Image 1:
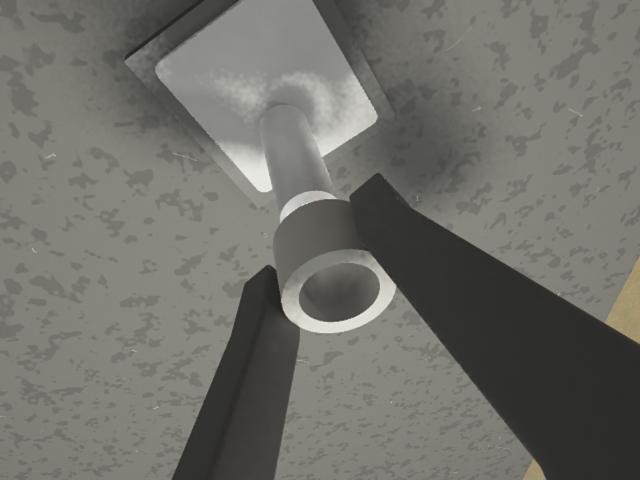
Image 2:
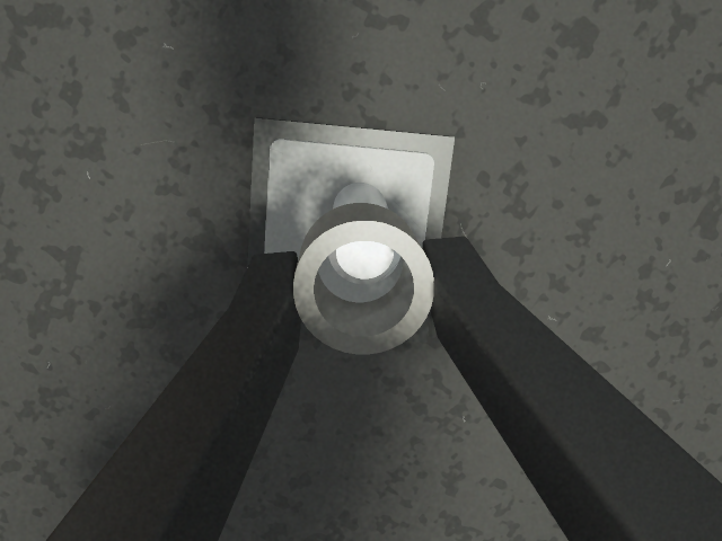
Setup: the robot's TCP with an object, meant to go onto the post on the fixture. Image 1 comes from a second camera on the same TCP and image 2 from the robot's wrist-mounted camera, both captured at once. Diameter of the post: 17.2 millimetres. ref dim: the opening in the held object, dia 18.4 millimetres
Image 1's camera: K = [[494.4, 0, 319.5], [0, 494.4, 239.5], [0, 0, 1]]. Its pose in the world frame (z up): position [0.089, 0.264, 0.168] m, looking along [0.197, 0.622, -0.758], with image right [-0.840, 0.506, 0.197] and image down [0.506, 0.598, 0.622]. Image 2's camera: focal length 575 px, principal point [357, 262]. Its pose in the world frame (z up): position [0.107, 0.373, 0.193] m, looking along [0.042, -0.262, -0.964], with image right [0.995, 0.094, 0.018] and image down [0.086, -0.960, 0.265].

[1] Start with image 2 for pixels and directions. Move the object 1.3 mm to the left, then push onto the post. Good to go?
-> No. That move goes the wrong way. Shift the object 1.3 mm to the right. Then guide it straight on.
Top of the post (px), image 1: [313, 222]
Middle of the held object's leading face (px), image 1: [324, 241]
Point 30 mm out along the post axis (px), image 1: [338, 303]
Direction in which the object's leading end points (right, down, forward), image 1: [-0.18, -0.63, 0.76]
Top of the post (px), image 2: [364, 251]
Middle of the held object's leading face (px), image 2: [360, 262]
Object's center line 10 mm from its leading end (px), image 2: [362, 275]
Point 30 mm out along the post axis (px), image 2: [369, 292]
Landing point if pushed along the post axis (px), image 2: [359, 251]
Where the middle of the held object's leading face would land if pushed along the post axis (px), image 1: [317, 219]
